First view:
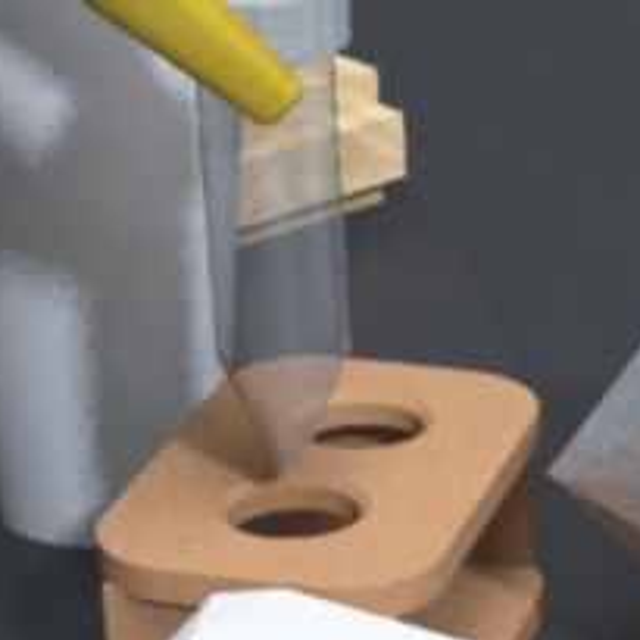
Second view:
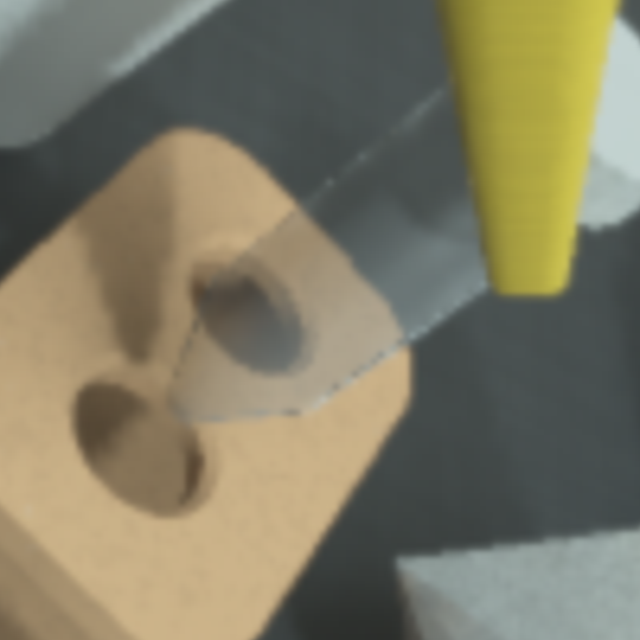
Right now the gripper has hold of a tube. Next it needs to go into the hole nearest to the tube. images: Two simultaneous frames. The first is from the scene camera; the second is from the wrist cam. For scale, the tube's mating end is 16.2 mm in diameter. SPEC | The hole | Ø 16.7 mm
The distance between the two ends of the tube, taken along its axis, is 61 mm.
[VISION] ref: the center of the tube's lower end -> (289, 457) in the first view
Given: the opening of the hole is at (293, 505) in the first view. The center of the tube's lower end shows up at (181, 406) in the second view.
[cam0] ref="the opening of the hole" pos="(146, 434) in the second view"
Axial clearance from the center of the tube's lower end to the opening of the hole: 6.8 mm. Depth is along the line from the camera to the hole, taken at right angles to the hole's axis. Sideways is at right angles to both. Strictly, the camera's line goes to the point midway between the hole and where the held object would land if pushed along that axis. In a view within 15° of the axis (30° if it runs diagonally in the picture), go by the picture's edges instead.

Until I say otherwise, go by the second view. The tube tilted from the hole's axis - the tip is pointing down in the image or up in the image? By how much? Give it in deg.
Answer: 0°
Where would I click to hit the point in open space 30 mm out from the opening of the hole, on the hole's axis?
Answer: (323, 296)
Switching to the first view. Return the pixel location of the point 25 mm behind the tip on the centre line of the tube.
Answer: (277, 269)
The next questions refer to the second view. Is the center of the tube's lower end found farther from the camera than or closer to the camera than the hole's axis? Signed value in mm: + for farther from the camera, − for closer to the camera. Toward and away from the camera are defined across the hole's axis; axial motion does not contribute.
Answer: 0
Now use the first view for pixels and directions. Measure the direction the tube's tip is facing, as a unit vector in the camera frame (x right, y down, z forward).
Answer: [-0.04, 0.85, 0.52]
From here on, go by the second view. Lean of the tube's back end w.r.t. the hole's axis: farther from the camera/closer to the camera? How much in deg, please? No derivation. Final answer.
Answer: 0°
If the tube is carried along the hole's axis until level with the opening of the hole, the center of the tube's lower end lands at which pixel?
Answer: (144, 434)
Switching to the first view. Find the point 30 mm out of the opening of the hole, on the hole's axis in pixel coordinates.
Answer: (279, 282)
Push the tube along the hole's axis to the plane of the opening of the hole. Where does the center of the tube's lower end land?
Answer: (292, 506)
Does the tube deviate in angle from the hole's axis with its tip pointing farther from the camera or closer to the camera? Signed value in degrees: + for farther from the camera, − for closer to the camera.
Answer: 0
